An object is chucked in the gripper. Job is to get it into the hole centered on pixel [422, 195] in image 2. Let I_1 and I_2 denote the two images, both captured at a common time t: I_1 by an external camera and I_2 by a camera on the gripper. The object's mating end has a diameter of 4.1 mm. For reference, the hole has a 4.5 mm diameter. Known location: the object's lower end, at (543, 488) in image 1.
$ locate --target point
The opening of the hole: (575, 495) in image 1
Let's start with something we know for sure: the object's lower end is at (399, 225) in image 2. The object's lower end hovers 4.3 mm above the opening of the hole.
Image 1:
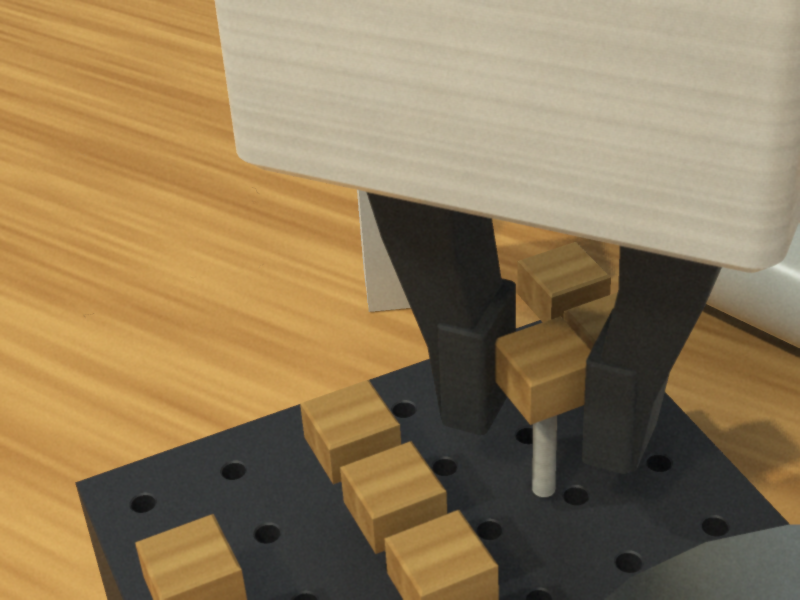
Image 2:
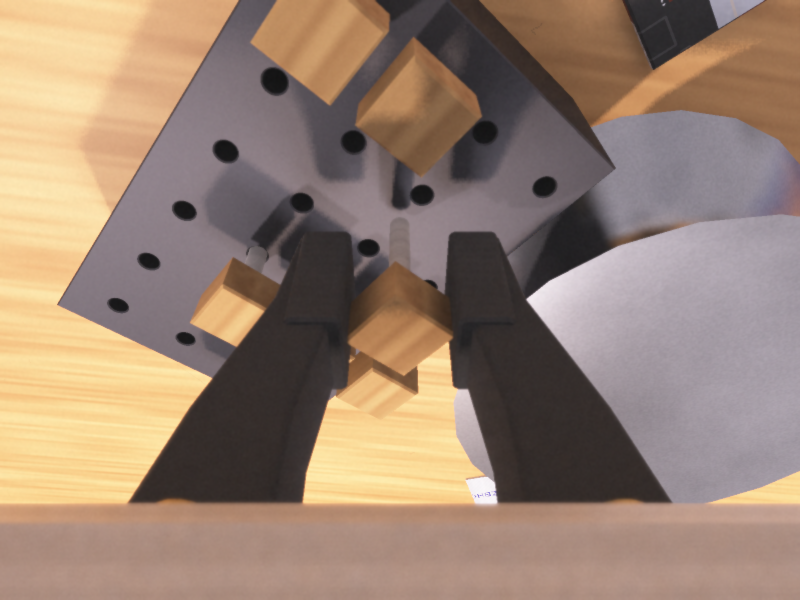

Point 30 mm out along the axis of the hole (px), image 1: (580, 372)
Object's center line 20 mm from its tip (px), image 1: (545, 407)
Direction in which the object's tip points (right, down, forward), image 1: [0.05, 0.78, 0.62]
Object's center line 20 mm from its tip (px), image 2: (399, 287)
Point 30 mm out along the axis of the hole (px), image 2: (427, 288)
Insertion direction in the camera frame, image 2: [0.00, -0.66, 0.75]
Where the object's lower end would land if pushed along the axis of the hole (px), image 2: (399, 214)
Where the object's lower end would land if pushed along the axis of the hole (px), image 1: (543, 505)

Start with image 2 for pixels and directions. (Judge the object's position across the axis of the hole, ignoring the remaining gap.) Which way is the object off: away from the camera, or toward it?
away

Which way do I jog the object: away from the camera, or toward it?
toward

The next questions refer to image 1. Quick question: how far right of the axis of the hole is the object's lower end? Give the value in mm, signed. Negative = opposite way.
-5.8

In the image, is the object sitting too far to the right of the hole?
No

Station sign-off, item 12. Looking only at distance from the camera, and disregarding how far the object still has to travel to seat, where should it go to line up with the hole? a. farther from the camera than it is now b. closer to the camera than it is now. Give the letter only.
a
